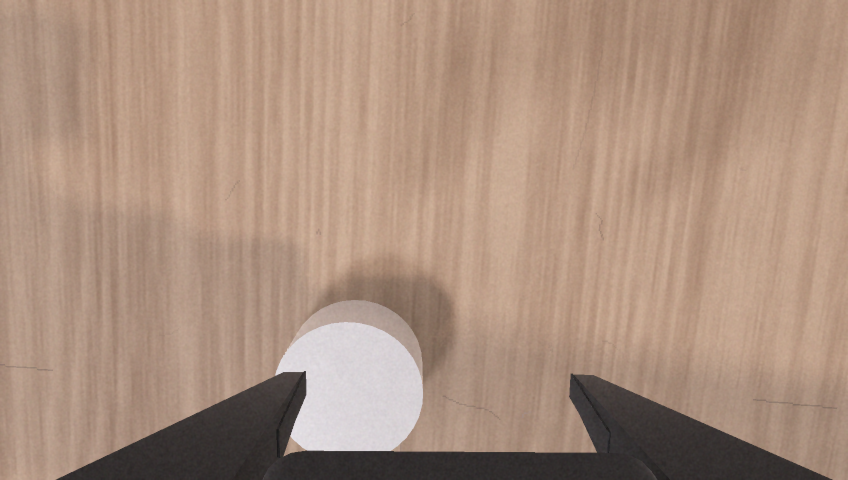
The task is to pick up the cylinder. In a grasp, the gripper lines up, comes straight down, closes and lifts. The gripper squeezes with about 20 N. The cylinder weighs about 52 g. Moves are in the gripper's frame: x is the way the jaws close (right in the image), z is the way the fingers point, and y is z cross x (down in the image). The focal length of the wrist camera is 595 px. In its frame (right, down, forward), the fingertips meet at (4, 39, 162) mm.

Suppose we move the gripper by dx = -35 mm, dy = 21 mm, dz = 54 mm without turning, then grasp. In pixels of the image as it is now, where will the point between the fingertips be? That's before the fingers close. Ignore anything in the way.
(338, 377)

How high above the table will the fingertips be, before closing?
15 mm

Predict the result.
It's held firmly, and lifts cleanly.

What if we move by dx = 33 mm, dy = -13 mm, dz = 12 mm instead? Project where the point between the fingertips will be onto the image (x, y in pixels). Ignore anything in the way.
(550, 325)

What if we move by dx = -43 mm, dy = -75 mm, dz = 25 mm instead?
(292, 106)

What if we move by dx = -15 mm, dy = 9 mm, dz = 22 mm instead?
(386, 382)

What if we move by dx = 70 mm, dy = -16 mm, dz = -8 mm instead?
(714, 339)
